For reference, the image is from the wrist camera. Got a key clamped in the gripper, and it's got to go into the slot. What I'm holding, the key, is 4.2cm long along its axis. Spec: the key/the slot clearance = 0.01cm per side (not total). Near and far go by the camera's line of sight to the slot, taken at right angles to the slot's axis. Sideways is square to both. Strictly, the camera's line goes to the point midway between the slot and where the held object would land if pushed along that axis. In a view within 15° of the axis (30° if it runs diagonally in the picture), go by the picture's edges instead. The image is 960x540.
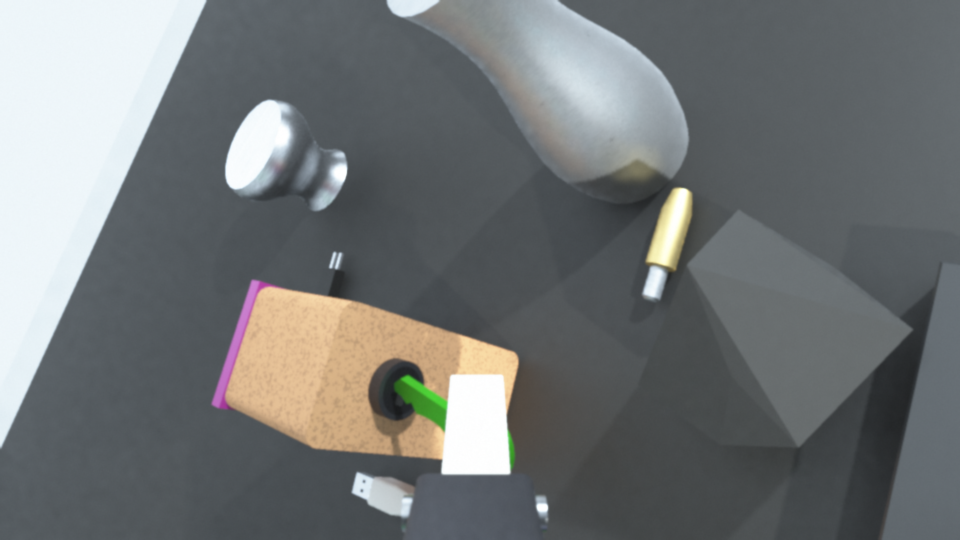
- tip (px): [398, 385]
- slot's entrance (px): [402, 390]
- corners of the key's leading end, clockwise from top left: [394, 383], [401, 379], [402, 387], [394, 390]
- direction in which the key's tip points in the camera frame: [-0.69, -0.27, 0.67]
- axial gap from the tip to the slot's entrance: 2.6 mm
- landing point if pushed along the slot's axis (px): [392, 383]
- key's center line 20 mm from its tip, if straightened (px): [449, 400]
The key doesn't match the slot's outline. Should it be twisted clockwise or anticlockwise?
clockwise
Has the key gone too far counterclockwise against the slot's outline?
Yes
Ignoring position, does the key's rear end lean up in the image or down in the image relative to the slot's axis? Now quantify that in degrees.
11.9° down
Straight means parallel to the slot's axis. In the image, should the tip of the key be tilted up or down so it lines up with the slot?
down
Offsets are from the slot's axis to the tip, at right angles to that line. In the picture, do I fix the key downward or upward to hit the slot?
Fix it downward in the picture.
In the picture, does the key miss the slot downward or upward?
It misses upward in the picture.
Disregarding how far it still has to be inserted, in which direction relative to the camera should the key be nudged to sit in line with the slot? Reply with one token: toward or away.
away
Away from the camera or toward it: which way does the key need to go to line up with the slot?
away
